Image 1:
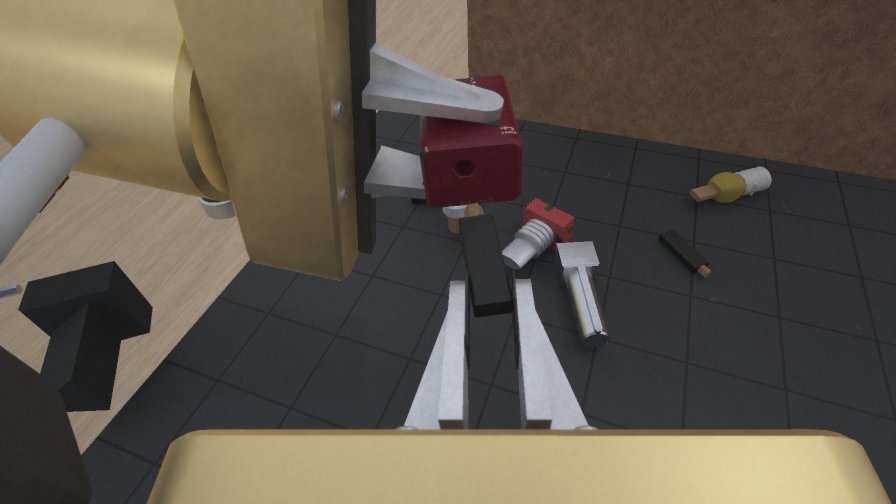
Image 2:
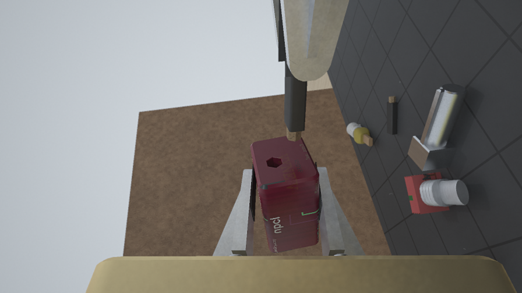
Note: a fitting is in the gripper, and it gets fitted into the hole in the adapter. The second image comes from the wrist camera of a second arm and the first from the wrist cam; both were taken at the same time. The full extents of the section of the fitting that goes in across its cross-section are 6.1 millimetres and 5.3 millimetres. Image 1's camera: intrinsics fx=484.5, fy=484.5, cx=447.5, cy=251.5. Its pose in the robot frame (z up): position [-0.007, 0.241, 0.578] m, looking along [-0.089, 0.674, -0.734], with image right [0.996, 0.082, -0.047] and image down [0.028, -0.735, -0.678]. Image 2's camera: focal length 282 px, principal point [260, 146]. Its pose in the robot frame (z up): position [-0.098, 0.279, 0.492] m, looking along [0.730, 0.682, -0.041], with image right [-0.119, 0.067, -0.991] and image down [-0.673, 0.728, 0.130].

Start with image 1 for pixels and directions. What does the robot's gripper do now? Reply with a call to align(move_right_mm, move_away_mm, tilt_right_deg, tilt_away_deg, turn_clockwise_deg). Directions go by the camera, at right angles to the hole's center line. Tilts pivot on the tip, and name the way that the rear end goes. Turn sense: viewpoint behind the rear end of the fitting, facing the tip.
align(-1.4, -9.2, -4, -6, 0)
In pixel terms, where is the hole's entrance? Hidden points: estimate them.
[464, 168]
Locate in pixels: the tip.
[473, 209]
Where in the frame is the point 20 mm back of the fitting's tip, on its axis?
[483, 257]
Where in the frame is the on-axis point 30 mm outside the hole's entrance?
[470, 232]
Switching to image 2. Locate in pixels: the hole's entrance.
[274, 162]
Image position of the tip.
[293, 137]
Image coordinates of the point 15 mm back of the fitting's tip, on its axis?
[294, 103]
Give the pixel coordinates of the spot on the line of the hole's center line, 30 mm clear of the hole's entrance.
[267, 98]
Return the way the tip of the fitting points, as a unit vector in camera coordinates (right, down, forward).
[0.03, 0.85, 0.53]
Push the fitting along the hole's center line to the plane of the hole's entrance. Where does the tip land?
[294, 155]
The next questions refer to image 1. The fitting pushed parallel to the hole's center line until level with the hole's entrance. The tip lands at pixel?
[471, 190]
